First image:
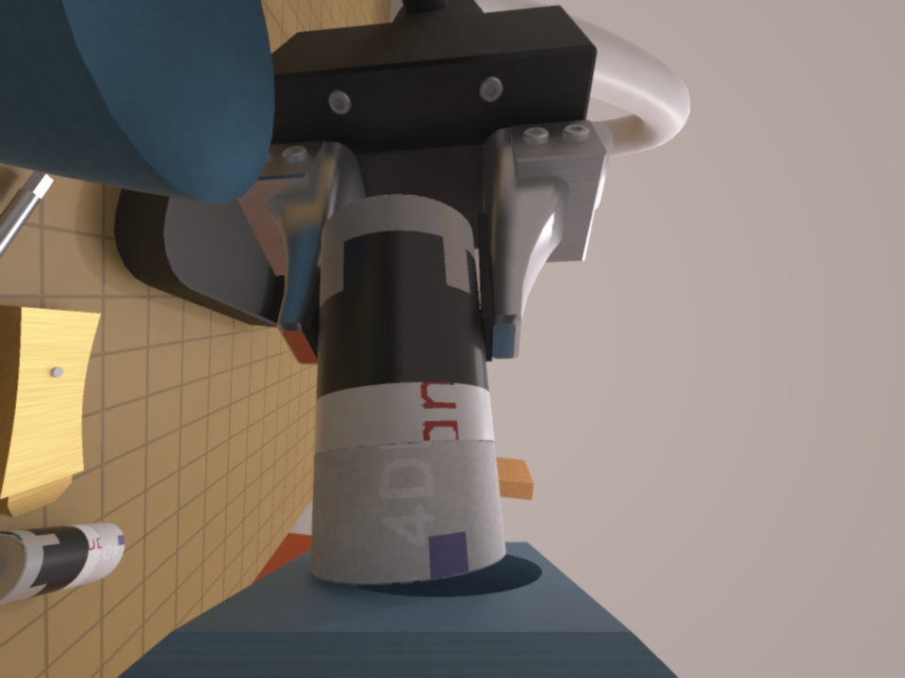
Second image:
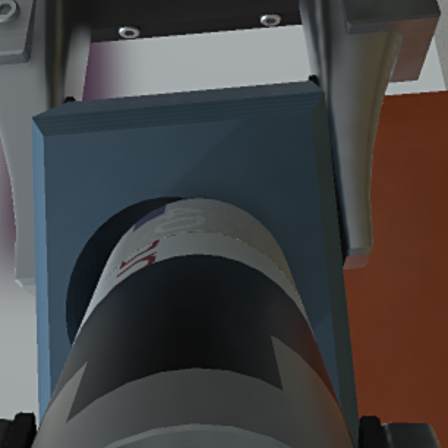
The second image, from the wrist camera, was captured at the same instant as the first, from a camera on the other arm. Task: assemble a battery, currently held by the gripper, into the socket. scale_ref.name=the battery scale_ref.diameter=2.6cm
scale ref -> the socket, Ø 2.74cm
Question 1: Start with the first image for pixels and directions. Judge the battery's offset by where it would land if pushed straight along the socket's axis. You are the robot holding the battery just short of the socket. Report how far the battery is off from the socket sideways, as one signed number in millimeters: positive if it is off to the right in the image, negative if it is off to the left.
-4 mm
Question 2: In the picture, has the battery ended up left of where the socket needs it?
Yes
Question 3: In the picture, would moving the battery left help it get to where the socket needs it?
No
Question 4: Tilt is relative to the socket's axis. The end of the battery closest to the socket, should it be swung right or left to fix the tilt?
It should be swung left.
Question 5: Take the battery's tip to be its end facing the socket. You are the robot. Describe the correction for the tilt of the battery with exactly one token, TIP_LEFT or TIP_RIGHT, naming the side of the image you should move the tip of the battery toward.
TIP_LEFT
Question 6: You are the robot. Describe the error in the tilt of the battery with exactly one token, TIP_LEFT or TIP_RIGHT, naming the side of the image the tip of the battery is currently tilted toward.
TIP_RIGHT
